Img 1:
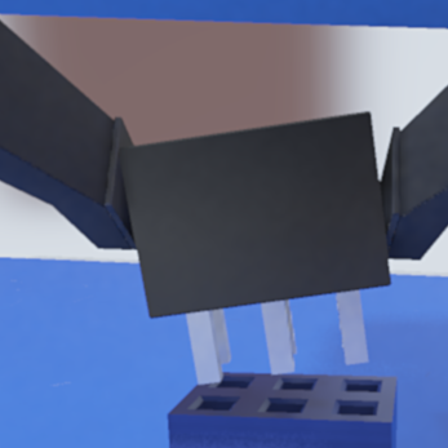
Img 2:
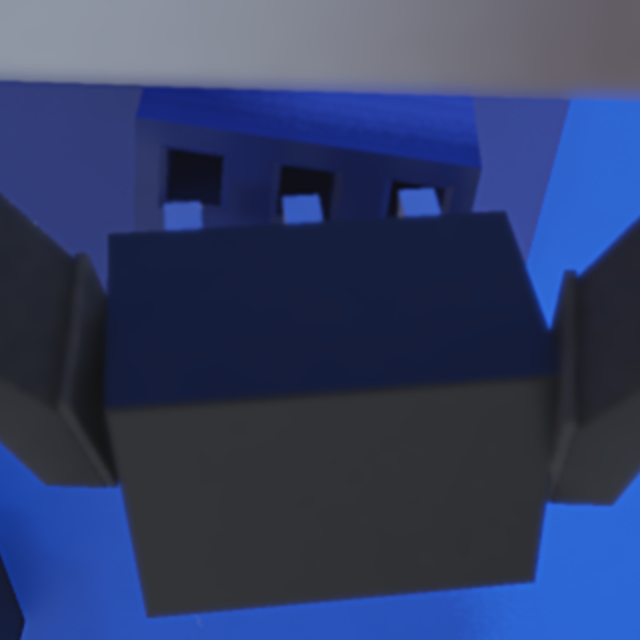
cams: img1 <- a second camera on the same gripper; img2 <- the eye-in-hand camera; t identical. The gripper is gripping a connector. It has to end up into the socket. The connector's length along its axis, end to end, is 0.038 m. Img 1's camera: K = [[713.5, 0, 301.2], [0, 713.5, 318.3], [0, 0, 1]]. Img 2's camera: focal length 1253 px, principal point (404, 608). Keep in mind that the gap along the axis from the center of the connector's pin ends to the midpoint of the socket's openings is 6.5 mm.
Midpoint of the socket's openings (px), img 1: (290, 393)
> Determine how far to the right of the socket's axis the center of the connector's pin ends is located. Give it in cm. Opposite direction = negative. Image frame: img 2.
0.05
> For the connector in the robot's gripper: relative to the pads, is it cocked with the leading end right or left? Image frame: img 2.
Left
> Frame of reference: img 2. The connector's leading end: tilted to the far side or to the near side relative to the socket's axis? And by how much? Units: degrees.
Near side, 0.6 deg
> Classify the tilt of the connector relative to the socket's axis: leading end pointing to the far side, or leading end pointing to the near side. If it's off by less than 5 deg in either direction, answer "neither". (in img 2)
neither
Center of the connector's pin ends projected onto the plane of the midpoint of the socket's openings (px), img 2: (305, 230)
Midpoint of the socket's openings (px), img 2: (299, 246)
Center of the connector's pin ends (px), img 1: (284, 361)
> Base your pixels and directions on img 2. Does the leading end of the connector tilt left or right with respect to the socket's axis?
Left
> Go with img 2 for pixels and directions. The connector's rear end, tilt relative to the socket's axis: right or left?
Right
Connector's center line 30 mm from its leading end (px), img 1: (258, 184)
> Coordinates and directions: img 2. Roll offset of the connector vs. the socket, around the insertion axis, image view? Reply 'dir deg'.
ccw 8.4
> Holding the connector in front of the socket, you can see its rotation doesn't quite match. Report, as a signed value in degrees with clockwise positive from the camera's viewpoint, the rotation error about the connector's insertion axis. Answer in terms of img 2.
-8.4 degrees
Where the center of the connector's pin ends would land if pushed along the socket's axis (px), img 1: (285, 397)
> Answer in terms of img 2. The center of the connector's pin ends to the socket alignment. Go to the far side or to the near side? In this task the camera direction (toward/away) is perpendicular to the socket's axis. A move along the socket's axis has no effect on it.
Far side
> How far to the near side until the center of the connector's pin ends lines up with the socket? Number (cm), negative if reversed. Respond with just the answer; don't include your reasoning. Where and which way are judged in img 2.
-0.20
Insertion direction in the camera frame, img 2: [-0.02, -0.73, 0.68]
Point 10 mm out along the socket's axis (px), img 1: (288, 338)
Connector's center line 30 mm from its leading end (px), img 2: (332, 446)
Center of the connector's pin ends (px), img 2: (303, 262)
